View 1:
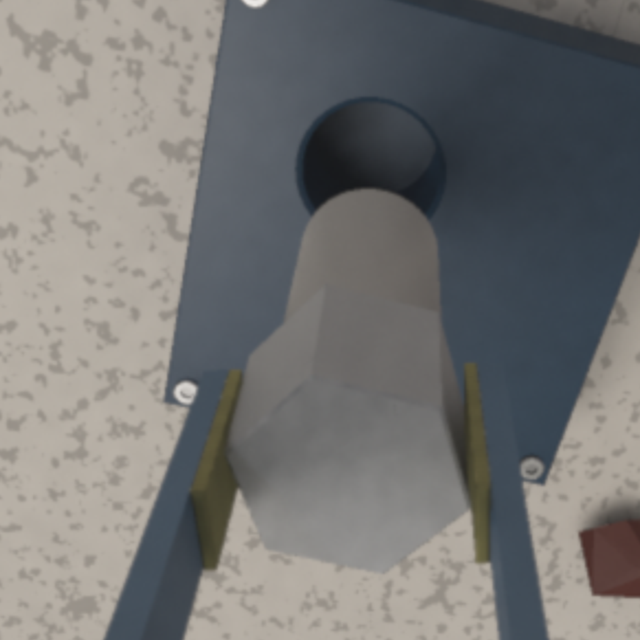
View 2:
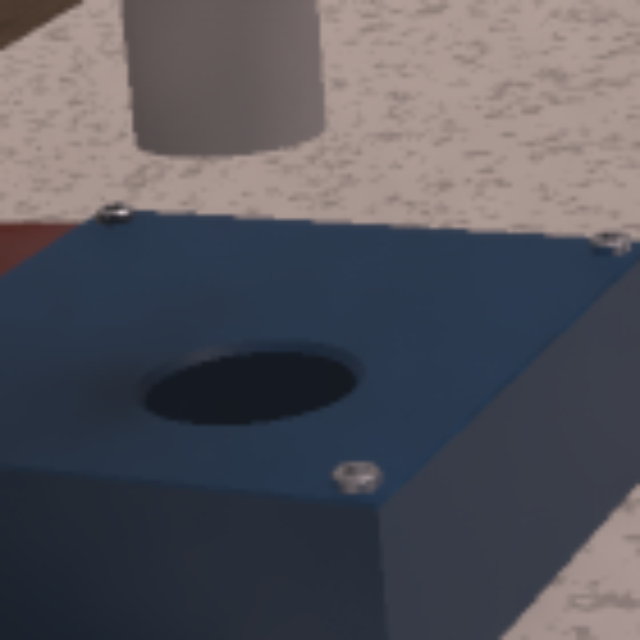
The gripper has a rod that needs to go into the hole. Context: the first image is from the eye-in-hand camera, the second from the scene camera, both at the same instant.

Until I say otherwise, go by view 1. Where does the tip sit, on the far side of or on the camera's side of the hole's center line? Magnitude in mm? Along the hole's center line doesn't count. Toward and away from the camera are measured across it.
Far side, 6.0 mm
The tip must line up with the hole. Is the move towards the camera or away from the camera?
Towards
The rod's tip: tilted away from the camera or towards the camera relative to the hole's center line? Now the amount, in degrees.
Towards, 3.5°
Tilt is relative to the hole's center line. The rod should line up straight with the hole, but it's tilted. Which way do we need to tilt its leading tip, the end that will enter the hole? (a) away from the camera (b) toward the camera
a
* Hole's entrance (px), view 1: (371, 174)
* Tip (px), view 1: (369, 254)
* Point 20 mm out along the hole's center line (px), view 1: (367, 203)
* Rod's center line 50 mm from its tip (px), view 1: (357, 391)
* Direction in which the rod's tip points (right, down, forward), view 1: [0.00, -0.55, 0.83]
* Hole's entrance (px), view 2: (249, 381)
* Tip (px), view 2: (230, 134)
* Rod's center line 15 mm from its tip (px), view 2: (220, 18)
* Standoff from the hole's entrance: 32.4 mm
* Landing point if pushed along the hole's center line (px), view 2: (253, 365)
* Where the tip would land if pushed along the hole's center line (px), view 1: (374, 202)
